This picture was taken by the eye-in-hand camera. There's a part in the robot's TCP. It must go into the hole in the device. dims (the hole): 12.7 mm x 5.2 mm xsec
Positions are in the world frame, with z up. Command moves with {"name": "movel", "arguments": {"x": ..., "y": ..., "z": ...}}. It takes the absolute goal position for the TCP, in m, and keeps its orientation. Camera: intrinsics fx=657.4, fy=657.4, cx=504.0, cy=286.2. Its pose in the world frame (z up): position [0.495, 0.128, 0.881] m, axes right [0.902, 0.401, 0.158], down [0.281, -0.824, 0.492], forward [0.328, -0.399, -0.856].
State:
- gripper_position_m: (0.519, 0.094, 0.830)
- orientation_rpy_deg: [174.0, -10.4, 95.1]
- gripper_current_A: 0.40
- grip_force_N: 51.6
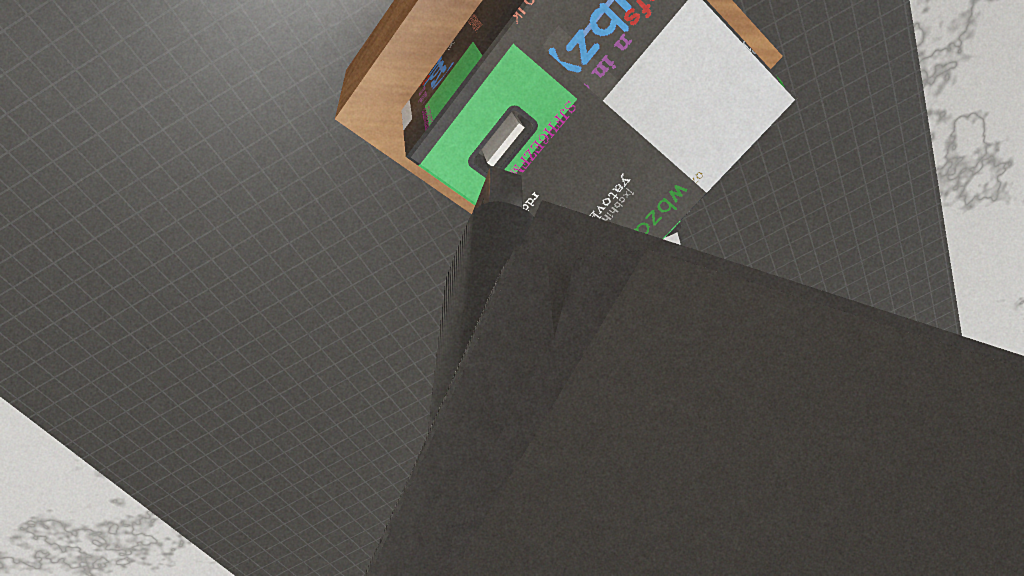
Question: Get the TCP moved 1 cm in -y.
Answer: {"name": "movel", "arguments": {"x": 0.519, "y": 0.084, "z": 0.830}}
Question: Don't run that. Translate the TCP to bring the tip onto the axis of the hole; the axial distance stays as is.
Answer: {"name": "movel", "arguments": {"x": 0.527, "y": 0.094, "z": 0.830}}
